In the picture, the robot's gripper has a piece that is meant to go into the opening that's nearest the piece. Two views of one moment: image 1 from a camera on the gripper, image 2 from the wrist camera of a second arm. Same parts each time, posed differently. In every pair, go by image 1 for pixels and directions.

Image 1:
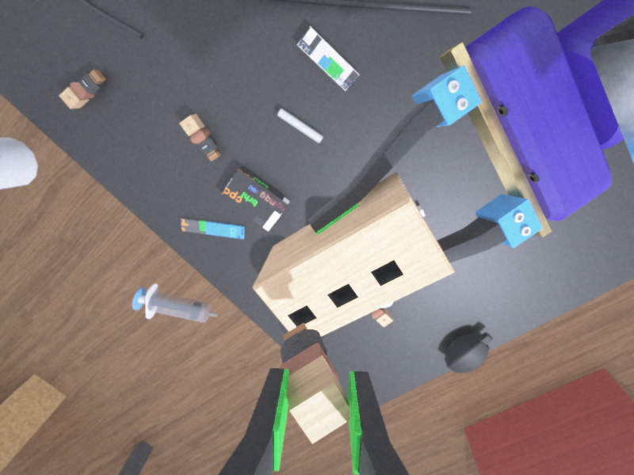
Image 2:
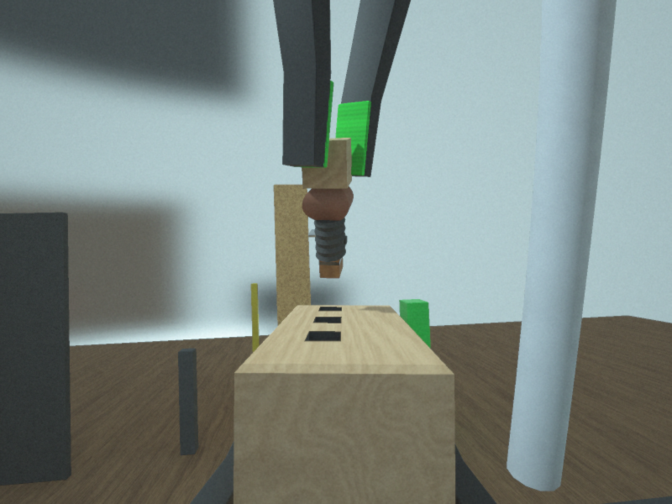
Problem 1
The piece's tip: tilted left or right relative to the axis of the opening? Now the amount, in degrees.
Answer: 15° left

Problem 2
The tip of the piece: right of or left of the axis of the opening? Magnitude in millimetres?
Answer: 0.3 mm left

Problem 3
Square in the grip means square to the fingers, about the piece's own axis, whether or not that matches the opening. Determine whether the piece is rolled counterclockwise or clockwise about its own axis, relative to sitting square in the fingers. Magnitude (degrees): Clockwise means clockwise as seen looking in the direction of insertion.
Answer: 29° counterclockwise

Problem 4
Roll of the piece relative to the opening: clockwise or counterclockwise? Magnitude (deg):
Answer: 7° clockwise
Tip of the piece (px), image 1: [297, 334]

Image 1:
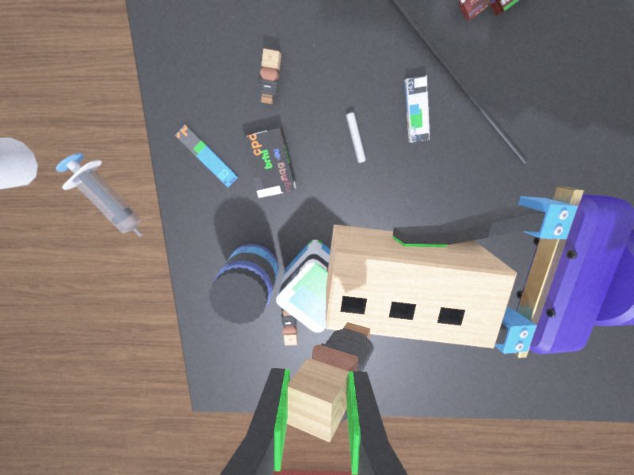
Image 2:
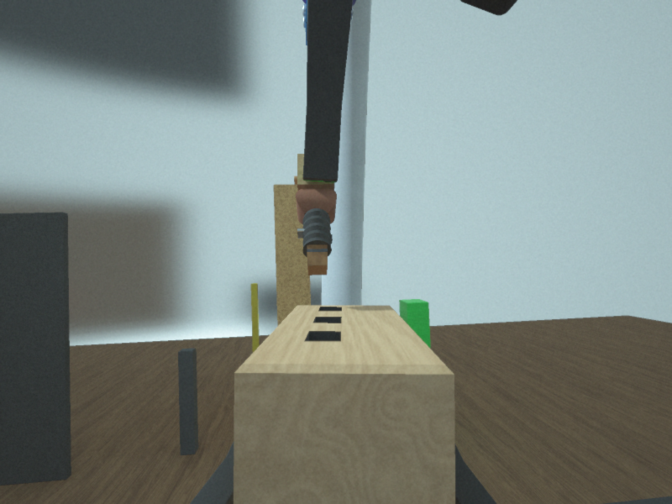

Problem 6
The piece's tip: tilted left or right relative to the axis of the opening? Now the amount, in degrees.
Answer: 23° right

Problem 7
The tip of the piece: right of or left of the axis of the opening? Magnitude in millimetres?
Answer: 0.3 mm right

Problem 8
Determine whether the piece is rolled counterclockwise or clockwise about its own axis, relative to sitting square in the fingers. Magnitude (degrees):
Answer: 0°

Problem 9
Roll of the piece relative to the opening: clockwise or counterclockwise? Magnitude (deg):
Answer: 4° counterclockwise
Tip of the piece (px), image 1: [358, 332]

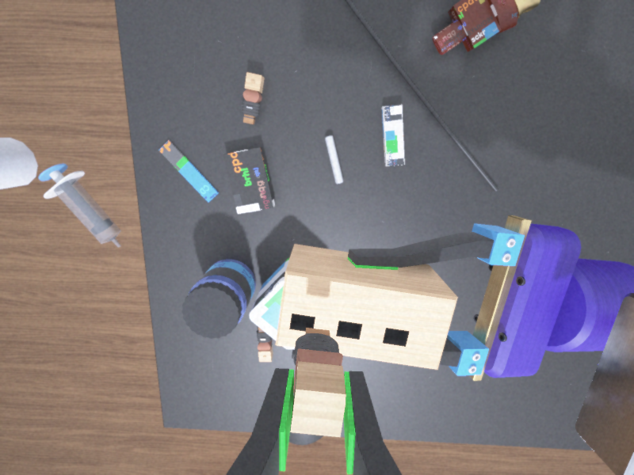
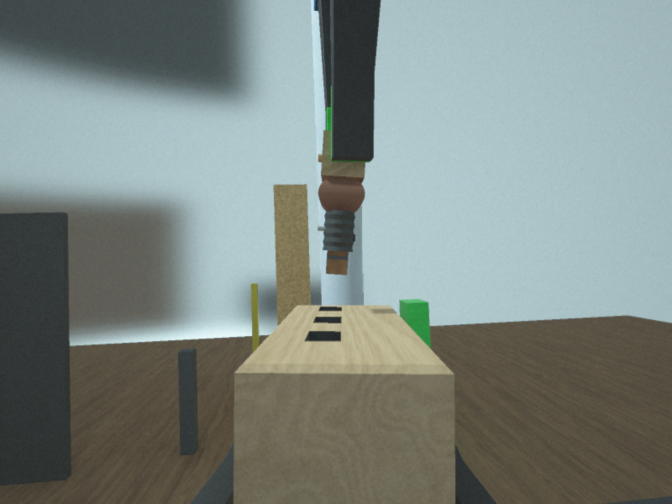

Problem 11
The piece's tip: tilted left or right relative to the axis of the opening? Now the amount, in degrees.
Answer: 2° left

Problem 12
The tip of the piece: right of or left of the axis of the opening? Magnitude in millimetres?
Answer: 6.4 mm right

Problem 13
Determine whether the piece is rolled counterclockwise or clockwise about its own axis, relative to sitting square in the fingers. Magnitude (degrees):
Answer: 6° clockwise

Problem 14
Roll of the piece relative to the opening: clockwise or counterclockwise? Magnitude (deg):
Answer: 2° counterclockwise
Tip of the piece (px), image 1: [316, 336]

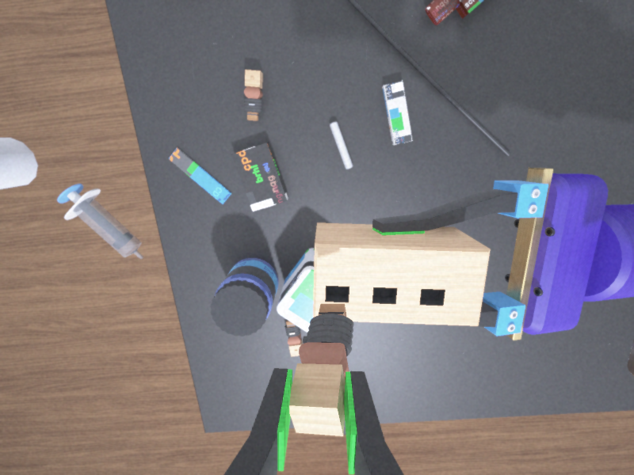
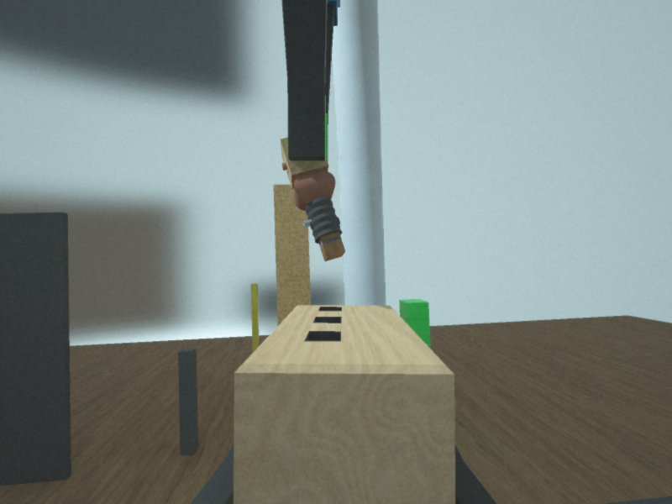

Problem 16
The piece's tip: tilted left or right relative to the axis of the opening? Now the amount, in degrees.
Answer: 9° right

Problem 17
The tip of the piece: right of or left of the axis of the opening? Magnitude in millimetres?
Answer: 1.8 mm left

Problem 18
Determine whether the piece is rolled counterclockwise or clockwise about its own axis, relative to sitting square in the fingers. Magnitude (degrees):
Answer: 10° counterclockwise

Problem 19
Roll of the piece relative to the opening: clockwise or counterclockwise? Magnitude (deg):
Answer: 9° counterclockwise
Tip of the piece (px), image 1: [333, 309]

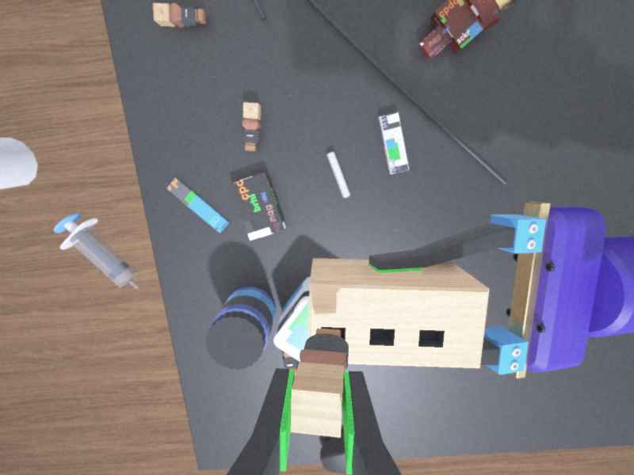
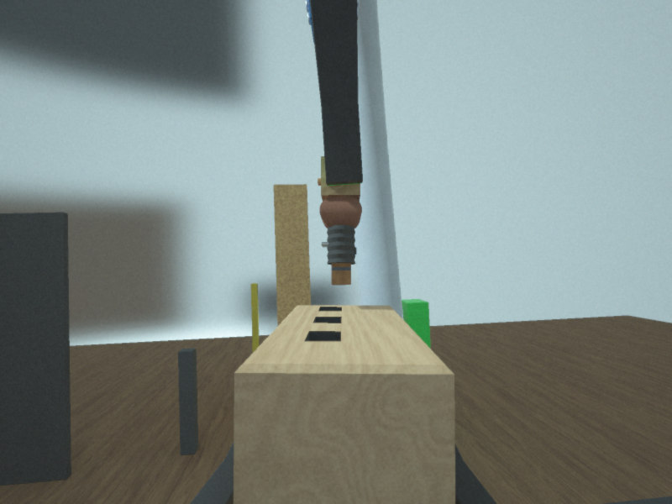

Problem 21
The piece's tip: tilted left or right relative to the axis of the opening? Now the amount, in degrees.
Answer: 5° right

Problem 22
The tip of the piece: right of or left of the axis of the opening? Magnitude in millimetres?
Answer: 1.9 mm left

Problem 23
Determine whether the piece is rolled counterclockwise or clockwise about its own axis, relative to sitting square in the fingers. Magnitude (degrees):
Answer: 0°

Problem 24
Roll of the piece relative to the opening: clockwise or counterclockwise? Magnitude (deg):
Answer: 0°
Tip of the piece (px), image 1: [328, 336]
